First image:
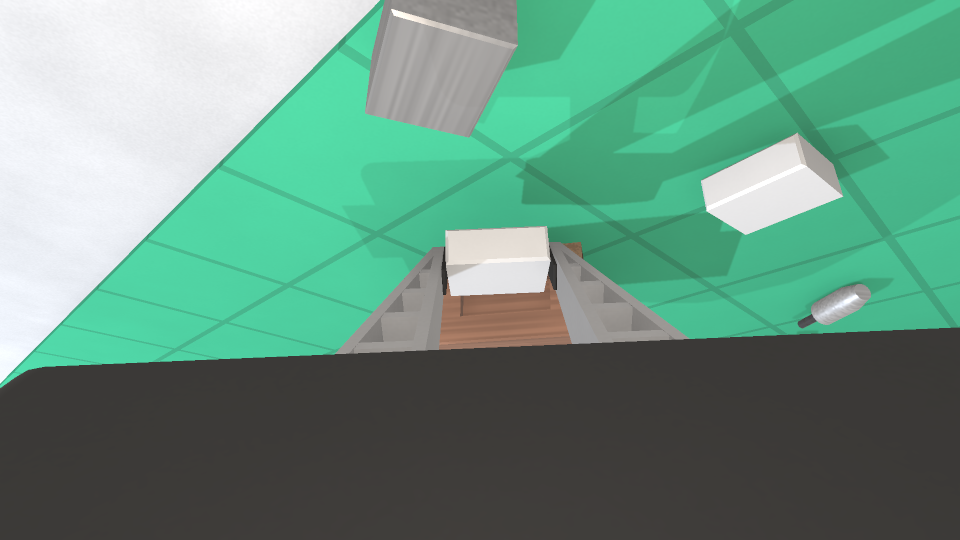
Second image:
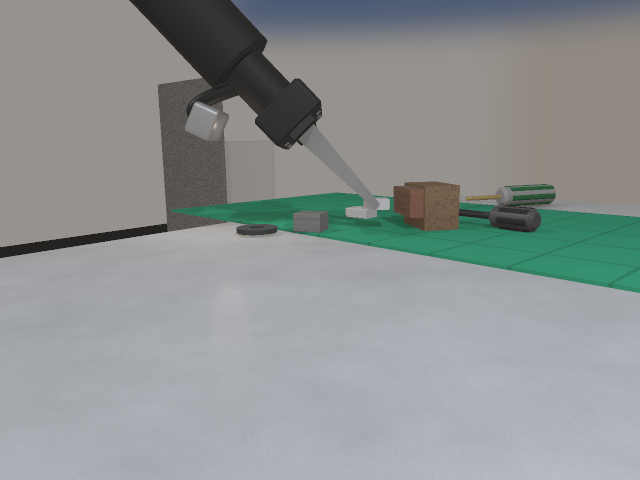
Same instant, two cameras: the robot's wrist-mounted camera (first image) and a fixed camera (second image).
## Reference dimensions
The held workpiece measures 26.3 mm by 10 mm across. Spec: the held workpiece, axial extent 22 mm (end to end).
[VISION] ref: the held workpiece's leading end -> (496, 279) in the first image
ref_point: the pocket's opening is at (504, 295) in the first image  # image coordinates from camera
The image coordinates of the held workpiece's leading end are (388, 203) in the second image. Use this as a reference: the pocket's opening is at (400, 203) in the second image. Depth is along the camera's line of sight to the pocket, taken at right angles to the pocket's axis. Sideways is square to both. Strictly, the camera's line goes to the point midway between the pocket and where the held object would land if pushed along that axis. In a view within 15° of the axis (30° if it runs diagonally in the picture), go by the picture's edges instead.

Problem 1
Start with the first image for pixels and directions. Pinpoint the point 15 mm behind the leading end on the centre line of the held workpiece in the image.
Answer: (496, 255)

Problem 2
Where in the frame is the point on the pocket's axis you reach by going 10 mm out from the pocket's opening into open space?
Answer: (498, 282)

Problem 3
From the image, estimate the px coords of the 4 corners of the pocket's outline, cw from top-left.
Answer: (461, 282), (549, 274), (550, 309), (460, 316)

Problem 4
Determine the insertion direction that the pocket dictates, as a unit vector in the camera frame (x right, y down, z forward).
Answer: [0.22, 0.42, 0.88]

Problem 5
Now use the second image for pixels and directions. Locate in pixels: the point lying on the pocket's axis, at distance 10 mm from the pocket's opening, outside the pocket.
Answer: (390, 203)

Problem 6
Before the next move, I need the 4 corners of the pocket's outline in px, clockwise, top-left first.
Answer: (395, 195), (405, 198), (405, 211), (395, 207)

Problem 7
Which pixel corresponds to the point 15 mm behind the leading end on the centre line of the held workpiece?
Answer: (371, 203)

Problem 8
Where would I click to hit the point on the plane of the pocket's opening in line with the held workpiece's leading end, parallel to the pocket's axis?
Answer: (400, 203)

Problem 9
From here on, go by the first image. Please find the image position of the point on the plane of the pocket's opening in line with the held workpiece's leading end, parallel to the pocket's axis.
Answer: (504, 295)

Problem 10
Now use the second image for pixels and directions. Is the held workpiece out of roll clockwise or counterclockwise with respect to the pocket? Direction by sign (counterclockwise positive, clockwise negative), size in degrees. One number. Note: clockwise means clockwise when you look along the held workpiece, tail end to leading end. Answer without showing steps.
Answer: 3

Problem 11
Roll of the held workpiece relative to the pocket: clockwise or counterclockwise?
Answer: counterclockwise

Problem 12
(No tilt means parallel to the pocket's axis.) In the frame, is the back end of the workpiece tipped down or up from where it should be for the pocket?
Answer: up

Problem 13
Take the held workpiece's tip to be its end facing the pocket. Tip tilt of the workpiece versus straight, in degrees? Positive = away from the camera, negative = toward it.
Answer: -12°

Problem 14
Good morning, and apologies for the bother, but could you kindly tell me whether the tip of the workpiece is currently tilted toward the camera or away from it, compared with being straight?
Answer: Toward
